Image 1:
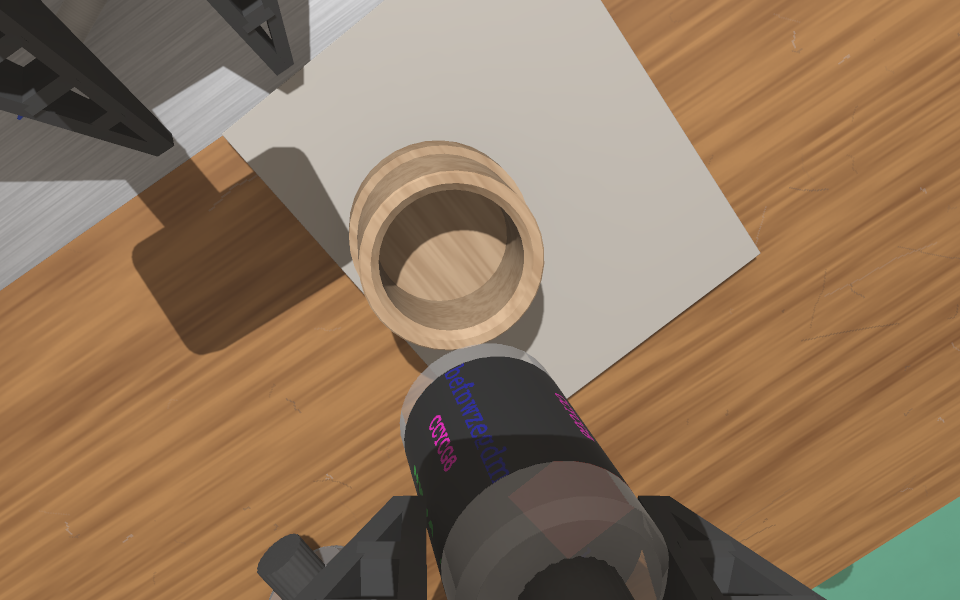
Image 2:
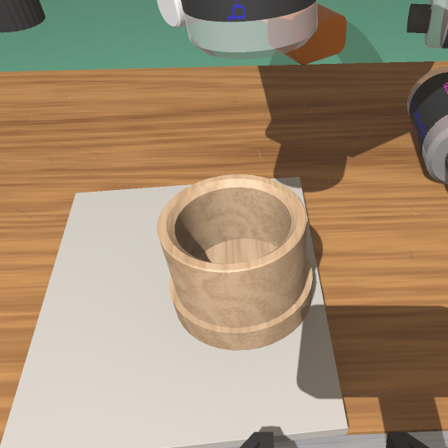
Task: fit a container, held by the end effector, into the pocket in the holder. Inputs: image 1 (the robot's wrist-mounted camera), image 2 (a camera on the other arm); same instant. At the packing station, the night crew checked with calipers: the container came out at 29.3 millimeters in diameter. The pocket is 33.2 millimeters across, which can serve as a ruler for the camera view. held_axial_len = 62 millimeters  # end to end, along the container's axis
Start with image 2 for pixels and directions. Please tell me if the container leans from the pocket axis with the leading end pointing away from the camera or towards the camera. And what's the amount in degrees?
towards, 4.7 degrees
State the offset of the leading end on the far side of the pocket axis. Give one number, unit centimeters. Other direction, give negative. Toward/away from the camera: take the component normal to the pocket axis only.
1.20
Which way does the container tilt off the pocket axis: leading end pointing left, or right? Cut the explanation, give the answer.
right
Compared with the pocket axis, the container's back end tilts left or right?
left
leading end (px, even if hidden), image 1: x=477, y=411
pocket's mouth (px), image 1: x=453, y=264
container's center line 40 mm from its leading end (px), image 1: x=545, y=553
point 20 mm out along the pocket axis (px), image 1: x=465, y=292
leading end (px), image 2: x=254, y=39
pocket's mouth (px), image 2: x=232, y=217
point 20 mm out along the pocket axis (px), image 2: x=222, y=154
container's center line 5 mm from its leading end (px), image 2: x=251, y=14
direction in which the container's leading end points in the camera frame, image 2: [0.05, 0.67, 0.74]
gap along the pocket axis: 4.10 cm
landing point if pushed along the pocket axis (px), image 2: x=265, y=188
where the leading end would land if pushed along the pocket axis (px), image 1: x=450, y=330
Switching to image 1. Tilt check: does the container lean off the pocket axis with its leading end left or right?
left
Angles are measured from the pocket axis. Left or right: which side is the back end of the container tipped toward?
Right
